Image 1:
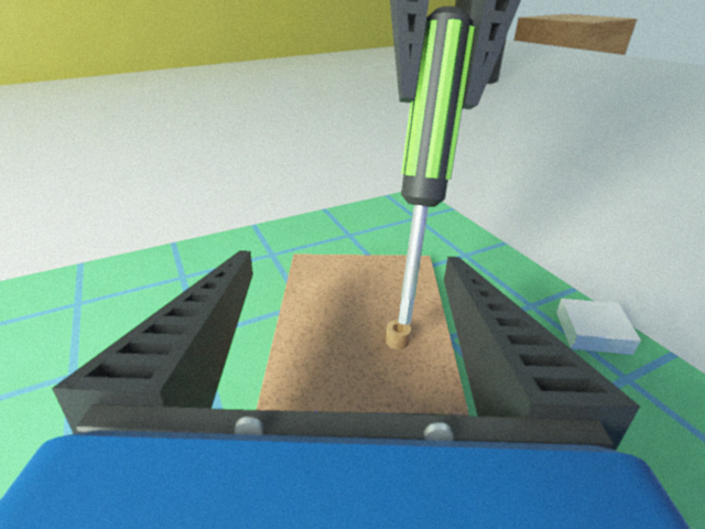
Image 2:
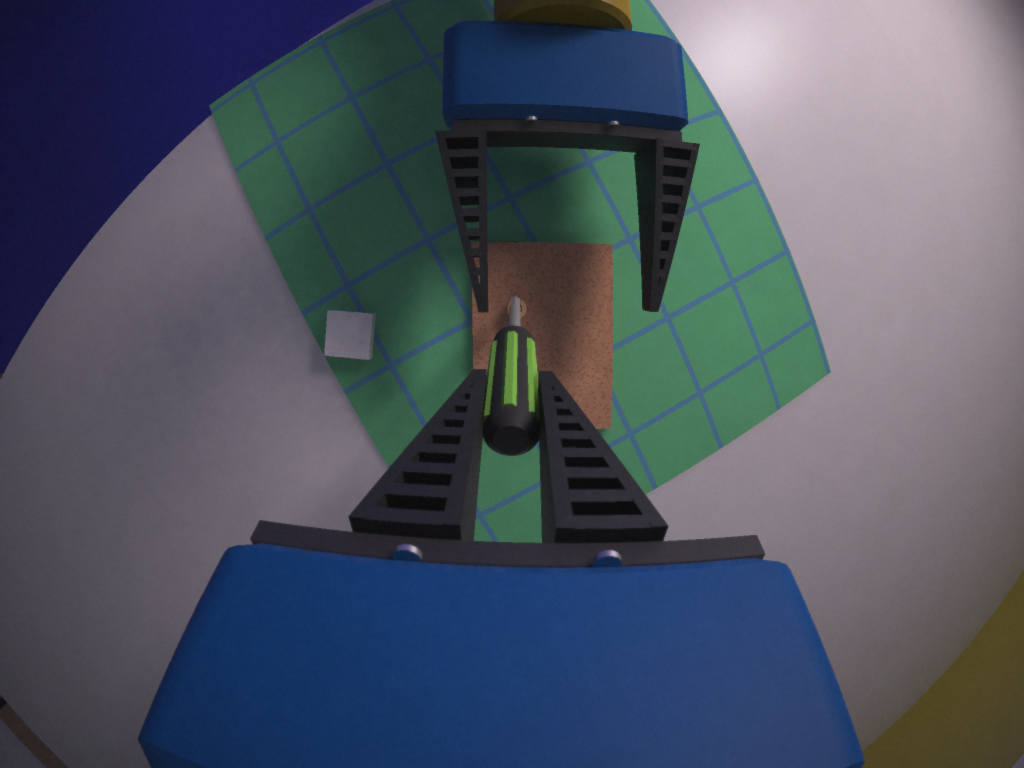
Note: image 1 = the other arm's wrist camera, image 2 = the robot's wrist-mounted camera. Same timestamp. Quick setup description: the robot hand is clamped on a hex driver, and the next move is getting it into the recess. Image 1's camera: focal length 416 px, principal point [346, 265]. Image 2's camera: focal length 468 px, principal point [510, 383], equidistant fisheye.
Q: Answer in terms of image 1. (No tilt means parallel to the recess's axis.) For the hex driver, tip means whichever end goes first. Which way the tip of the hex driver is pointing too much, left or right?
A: It points too much to the left.
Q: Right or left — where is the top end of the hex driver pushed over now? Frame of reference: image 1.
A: It is pushed over to the right.
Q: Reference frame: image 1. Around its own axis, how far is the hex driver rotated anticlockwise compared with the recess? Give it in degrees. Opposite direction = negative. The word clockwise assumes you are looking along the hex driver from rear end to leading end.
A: -1.1
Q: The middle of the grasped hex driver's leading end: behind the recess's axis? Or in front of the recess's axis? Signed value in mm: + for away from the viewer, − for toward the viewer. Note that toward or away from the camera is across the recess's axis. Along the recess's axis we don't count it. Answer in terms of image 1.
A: -3.3
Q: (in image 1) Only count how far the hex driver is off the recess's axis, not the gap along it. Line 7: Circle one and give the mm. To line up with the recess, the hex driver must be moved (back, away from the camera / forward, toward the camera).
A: Back, away from the camera, 3.3 mm
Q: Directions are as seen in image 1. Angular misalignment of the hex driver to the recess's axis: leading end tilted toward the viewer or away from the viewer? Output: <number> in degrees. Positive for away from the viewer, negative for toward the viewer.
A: -22.6
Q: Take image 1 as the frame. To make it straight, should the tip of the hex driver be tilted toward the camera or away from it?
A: The tip should be tilted 22.6° away from the camera.
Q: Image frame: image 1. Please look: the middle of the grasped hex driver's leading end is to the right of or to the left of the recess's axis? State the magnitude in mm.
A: right, 2.0 mm
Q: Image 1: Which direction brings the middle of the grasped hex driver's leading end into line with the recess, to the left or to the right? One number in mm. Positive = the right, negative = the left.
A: -2.0
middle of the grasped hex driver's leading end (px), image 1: [404, 322]
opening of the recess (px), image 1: [398, 327]
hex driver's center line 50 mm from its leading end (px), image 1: [423, 190]
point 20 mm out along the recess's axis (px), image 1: [402, 288]
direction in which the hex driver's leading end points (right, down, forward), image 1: [-0.11, 0.97, 0.22]
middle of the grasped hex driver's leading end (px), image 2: [515, 300]
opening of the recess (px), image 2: [516, 308]
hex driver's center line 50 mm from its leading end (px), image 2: [513, 347]
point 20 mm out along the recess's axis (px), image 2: [521, 308]
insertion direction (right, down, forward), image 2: [-0.08, -0.15, 0.99]
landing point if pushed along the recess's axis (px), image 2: [513, 301]
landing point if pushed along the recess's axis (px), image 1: [403, 334]
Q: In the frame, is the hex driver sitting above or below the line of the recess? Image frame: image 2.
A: Above
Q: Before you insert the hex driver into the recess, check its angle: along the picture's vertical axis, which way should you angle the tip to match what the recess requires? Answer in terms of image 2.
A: Down
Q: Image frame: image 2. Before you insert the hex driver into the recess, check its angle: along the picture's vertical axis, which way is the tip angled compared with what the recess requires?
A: Up
